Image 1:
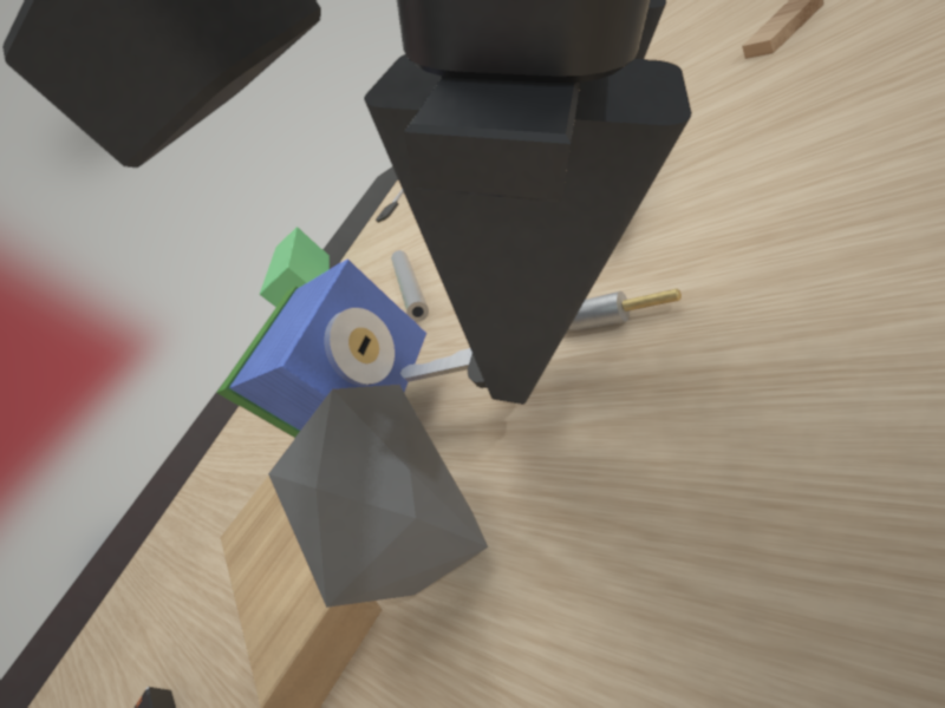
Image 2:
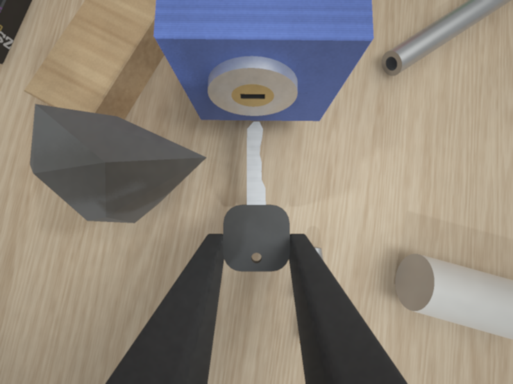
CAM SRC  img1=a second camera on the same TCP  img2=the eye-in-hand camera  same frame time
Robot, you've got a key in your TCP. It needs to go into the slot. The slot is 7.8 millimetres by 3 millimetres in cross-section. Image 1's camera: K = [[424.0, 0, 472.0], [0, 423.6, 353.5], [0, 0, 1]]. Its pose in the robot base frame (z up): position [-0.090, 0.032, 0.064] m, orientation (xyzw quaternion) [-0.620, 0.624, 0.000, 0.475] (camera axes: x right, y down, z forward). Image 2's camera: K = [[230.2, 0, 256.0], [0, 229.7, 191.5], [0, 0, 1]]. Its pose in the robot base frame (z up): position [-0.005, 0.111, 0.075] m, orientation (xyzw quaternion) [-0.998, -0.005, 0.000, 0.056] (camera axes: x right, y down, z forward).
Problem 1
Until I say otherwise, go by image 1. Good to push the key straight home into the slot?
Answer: Not yet. Swing the key's rear end 3° up in the image and 3° closer to the camera, pivoting on its leading end. Shift the key 0.0144 m up in the image and 0.0132 m closer to the camera. Then push it straight in.
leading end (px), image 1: [403, 373]
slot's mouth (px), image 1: [364, 345]
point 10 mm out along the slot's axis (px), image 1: [382, 338]
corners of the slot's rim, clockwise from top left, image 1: [365, 334], [371, 339], [363, 356], [357, 351]
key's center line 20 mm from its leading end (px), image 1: [444, 364]
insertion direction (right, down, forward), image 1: [-0.77, 0.23, 0.59]
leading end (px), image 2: [256, 122]
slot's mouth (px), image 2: [252, 96]
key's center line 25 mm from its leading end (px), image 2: [256, 185]
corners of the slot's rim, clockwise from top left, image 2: [240, 93], [265, 93], [264, 98], [240, 98]
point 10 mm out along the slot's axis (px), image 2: [252, 126]
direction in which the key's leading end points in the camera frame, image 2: [0.00, -1.00, 0.03]
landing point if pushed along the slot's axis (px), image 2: [256, 122]
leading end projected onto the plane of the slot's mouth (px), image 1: [403, 373]
